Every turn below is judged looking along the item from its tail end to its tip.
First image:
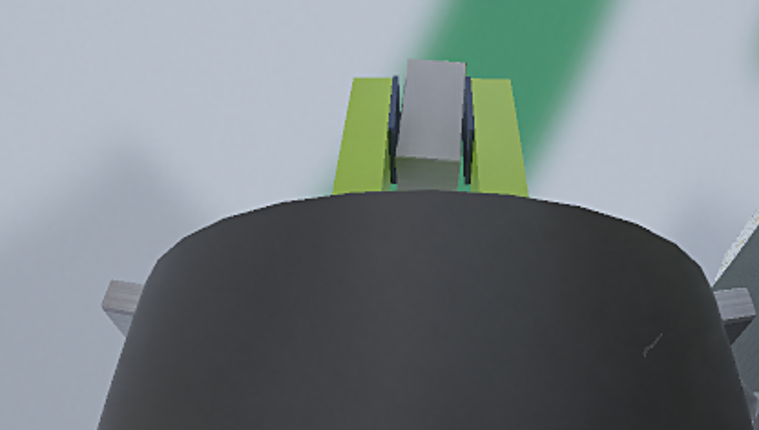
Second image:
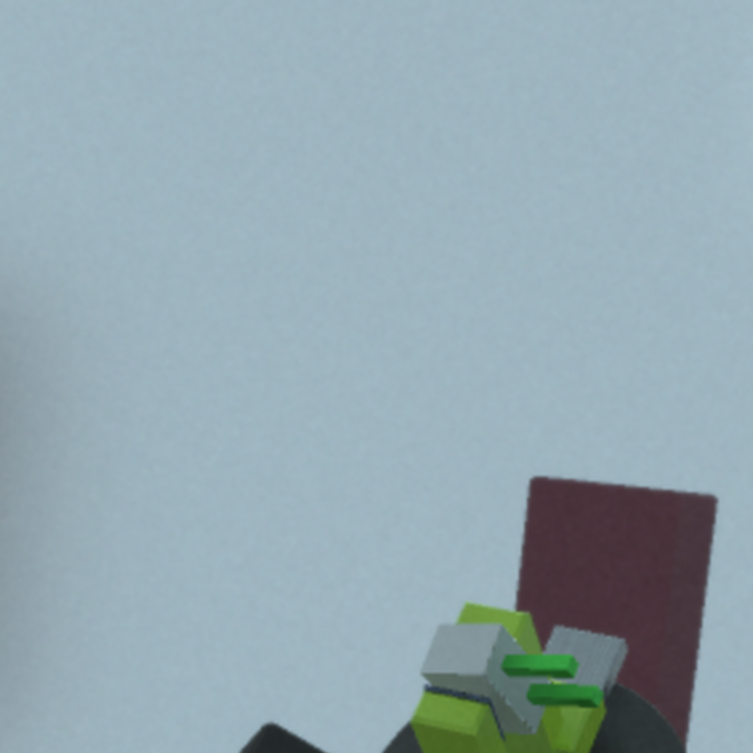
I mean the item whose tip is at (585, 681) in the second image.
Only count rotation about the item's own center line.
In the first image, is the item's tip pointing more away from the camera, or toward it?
away
